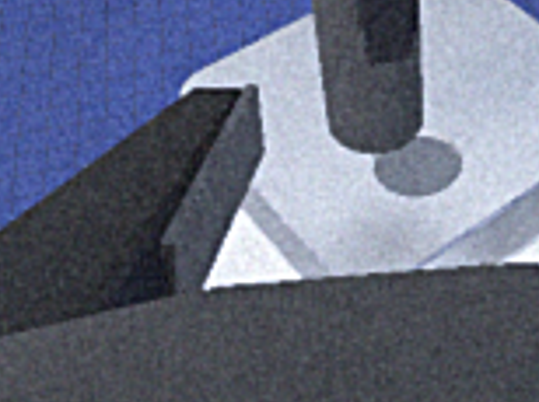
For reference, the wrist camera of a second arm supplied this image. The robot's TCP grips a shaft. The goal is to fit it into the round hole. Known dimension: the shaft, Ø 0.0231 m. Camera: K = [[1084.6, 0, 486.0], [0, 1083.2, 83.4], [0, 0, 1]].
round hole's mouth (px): [417, 162]
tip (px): [375, 117]
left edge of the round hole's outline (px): [372, 166]
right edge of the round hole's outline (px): [462, 157]
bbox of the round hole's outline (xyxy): [372, 129, 463, 197]
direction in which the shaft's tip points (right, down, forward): [-0.02, 0.69, 0.72]
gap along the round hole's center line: 28.1 mm
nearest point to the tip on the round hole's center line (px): [411, 86]
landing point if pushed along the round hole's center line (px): [384, 193]

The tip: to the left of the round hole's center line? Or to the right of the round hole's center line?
left

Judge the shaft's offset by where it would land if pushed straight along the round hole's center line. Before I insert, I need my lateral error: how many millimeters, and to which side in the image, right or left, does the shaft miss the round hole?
9.4 mm, left

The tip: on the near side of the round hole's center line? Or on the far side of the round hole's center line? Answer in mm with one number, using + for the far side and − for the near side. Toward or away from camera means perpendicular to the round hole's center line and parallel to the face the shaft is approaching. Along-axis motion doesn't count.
-9.3

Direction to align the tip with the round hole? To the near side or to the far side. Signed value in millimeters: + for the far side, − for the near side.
+9.3

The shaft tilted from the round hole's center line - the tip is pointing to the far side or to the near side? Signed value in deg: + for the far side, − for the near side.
+2
